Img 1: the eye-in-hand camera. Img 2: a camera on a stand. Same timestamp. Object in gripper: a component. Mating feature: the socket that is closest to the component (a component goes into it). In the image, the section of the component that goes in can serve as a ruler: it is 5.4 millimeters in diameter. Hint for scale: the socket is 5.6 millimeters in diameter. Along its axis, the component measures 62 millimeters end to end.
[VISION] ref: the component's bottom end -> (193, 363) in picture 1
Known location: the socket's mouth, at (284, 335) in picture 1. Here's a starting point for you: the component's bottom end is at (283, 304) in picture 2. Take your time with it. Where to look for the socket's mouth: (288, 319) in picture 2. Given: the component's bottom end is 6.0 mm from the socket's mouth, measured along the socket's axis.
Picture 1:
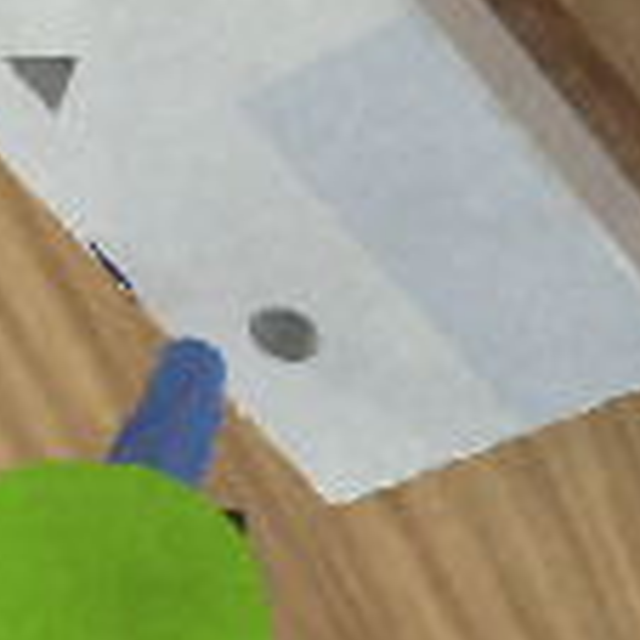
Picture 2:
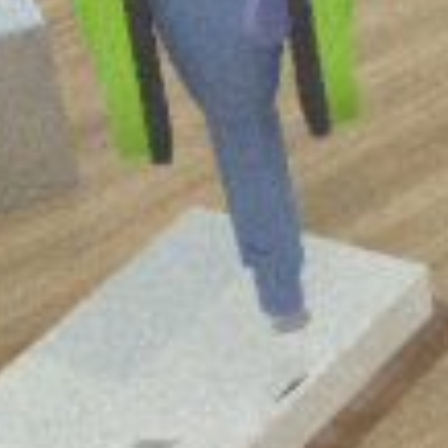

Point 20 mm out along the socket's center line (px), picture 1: (207, 528)
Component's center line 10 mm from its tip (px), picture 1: (157, 457)
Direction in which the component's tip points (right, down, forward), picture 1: [0.27, -0.56, 0.78]
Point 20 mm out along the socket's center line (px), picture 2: (265, 179)
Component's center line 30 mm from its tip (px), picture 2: (234, 81)
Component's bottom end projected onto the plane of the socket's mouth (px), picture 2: (289, 345)
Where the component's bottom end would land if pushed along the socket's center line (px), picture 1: (216, 309)
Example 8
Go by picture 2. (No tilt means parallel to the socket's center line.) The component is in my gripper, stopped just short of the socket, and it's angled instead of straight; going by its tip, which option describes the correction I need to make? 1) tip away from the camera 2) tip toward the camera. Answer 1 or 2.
1
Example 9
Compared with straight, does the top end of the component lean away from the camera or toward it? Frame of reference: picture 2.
away
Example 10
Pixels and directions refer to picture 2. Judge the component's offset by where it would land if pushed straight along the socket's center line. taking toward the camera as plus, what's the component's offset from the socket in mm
+5.4 mm
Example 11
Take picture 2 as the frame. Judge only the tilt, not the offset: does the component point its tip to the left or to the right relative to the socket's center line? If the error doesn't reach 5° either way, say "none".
none
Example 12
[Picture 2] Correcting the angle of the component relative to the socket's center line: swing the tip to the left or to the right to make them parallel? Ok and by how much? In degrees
Left, 2°
